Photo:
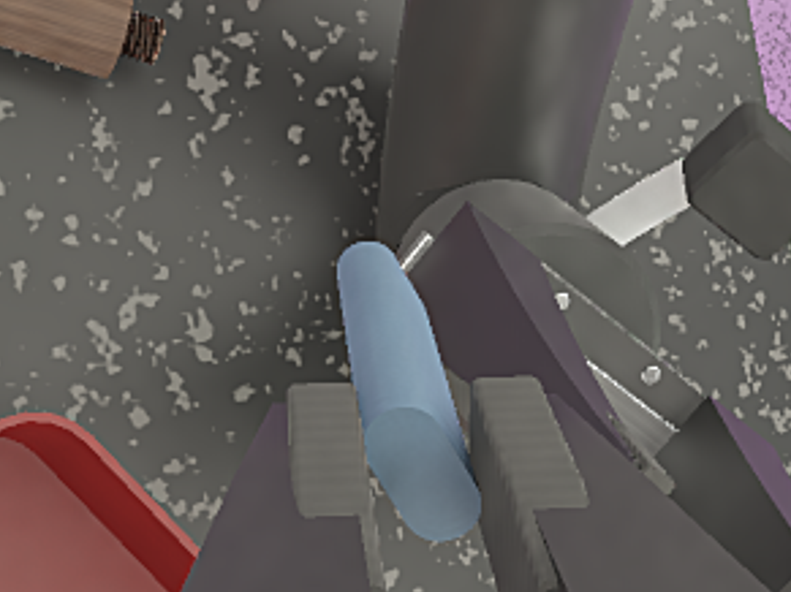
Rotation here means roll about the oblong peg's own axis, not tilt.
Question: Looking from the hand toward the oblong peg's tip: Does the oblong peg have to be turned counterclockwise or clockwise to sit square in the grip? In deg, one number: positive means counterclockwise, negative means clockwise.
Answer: -29
